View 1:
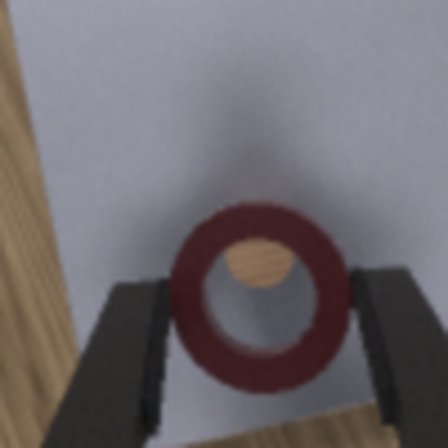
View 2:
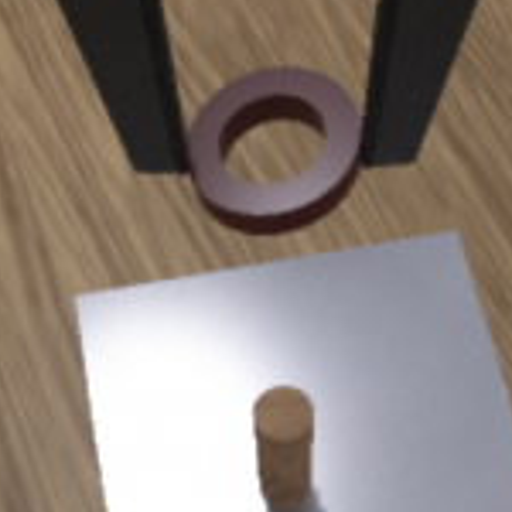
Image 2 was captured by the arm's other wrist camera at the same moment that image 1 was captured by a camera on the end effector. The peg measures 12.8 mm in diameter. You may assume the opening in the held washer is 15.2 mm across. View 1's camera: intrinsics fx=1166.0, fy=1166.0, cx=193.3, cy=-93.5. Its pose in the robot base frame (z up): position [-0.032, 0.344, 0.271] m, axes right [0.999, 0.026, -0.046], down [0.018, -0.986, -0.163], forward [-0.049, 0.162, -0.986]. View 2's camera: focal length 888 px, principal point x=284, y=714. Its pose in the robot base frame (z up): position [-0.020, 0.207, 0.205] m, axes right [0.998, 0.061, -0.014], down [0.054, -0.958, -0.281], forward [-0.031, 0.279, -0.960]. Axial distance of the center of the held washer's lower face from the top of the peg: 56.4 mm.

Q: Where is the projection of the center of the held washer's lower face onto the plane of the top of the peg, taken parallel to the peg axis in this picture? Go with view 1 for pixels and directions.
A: x=258, y=241
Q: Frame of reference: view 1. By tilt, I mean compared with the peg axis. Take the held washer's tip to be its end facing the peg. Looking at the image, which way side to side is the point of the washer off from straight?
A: Right
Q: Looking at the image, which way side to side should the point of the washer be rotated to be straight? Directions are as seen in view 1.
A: Left
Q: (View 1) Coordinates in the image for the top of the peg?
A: x=259, y=251
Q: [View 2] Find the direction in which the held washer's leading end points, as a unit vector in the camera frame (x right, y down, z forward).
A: [0.14, 0.23, 0.96]
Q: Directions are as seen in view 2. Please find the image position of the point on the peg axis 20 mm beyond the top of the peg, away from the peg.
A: x=281, y=345
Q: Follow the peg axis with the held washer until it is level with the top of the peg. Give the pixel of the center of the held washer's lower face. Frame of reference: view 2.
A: x=282, y=405
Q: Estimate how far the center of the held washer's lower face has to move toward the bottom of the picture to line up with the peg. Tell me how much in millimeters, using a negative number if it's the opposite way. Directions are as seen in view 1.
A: 1.7
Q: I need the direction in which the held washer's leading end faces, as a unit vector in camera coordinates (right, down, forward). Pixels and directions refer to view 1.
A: [0.17, 0.11, 0.98]
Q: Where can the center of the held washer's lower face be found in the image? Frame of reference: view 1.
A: x=262, y=291
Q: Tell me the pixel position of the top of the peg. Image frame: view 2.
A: x=282, y=412
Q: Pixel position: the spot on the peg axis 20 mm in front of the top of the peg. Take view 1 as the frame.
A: x=260, y=266
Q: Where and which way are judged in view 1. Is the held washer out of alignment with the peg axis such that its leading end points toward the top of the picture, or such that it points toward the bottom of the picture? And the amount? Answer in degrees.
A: 3.1 degrees up
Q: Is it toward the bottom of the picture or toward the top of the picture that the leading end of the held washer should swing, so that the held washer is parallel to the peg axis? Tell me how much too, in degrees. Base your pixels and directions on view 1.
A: 3.1 degrees down
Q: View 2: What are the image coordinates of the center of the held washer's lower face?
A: x=276, y=163
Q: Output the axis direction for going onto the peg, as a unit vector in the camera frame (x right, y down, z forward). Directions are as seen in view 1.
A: [0.05, 0.16, 0.99]
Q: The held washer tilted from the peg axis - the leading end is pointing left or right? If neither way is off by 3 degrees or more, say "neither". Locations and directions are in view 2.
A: Right
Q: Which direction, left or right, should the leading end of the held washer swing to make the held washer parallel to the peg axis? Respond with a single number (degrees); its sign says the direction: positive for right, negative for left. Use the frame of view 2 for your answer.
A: -7.6
